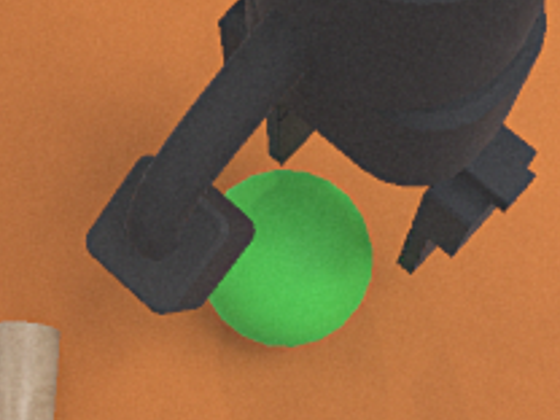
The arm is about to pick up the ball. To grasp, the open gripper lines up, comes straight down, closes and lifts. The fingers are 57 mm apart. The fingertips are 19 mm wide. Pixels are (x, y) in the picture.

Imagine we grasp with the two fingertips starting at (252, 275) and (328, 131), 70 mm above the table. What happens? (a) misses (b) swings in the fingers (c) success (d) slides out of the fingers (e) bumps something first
a
